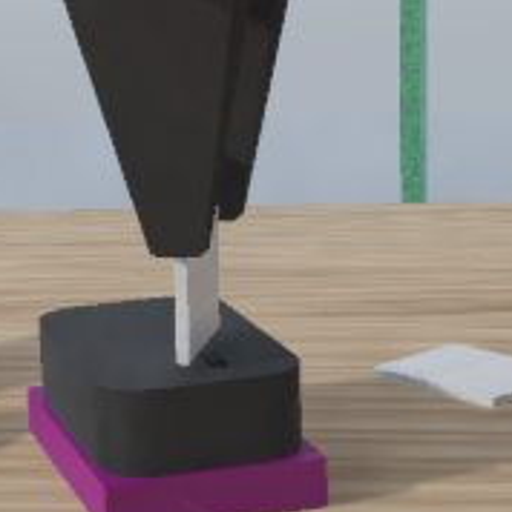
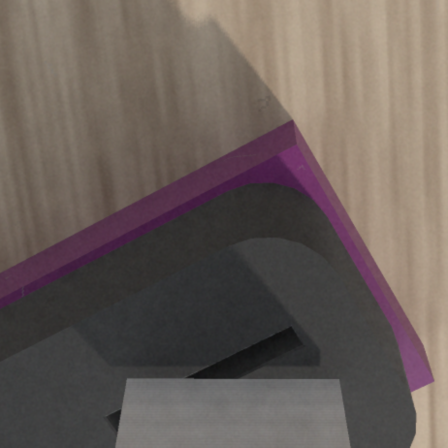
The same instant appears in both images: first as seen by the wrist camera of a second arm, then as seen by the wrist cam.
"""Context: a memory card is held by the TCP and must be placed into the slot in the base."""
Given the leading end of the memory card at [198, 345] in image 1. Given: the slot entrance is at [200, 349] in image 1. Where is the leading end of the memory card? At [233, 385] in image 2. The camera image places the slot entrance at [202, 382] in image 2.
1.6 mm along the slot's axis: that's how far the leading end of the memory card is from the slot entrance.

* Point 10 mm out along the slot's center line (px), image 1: [198, 293]
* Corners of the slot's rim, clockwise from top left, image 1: [173, 333], [188, 331], [229, 366], [214, 368]
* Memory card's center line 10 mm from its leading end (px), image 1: [197, 289]
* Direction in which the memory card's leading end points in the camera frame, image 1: [0.03, 0.95, 0.32]
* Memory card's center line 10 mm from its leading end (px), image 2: [232, 438]
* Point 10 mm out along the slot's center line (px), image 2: [200, 434]
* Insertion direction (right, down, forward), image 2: [0.00, -0.37, 0.93]
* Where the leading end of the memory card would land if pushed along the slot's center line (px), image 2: [233, 378]
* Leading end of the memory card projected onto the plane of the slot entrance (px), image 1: [199, 354]

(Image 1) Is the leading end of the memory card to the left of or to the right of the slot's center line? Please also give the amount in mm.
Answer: Left, 0.3 mm

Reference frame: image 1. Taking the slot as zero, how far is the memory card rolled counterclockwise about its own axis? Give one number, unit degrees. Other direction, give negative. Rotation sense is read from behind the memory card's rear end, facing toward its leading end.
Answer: -29

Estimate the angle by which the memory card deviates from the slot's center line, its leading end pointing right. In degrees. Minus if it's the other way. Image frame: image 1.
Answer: -1

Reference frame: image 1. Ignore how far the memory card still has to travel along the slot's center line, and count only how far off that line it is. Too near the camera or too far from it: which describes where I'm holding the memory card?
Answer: Too near the camera.
